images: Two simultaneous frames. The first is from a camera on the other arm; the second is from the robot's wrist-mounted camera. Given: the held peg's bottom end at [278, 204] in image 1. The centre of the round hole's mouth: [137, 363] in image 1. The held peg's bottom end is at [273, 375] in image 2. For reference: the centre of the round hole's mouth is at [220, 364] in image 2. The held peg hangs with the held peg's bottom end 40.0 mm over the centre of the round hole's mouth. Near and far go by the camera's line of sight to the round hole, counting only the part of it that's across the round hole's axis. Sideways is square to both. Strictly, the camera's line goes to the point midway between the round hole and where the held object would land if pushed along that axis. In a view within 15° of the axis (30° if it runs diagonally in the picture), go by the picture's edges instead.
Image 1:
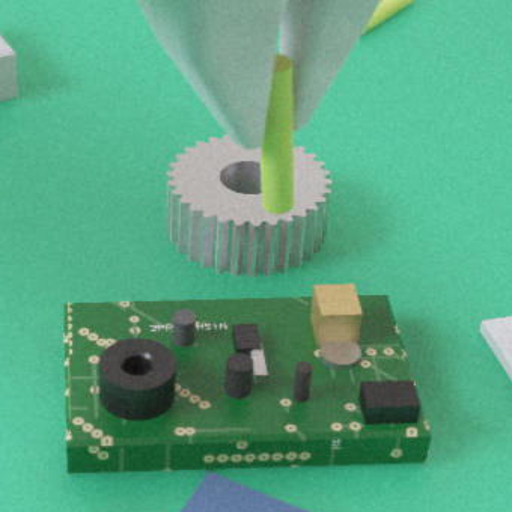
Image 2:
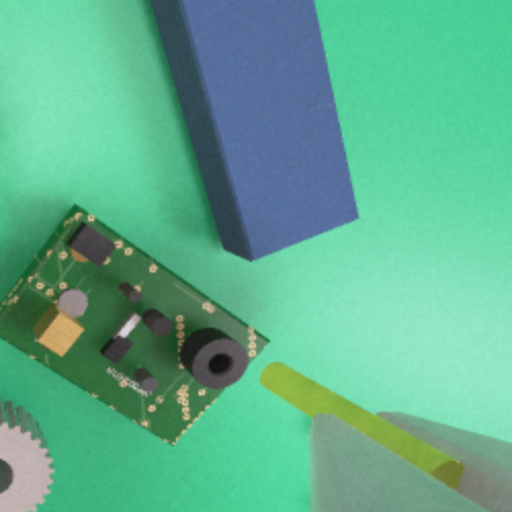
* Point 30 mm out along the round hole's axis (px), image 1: [139, 232]
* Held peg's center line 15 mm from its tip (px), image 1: [276, 130]
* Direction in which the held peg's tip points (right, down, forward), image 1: [0.11, 0.71, 0.70]
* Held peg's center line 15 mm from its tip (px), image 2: [351, 422]
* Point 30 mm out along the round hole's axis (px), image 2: [298, 430]
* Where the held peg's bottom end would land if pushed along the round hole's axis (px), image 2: [173, 300]
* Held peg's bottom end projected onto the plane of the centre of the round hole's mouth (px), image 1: [261, 384]
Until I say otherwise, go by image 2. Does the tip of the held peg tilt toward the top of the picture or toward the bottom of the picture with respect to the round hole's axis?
Down
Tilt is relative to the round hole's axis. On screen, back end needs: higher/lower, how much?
Lower, 5°
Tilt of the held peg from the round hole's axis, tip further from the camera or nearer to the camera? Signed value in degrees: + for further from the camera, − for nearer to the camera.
-6
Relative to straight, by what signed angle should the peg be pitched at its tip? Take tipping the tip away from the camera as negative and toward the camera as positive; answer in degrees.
-6°
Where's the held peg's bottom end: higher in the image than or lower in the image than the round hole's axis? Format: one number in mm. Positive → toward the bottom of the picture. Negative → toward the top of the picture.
-5.1
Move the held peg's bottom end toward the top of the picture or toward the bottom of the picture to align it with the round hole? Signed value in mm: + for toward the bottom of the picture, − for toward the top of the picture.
5.1
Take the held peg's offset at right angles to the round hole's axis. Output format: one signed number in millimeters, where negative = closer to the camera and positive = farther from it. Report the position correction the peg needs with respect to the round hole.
22.6
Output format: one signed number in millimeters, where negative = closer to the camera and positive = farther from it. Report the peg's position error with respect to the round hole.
-22.6
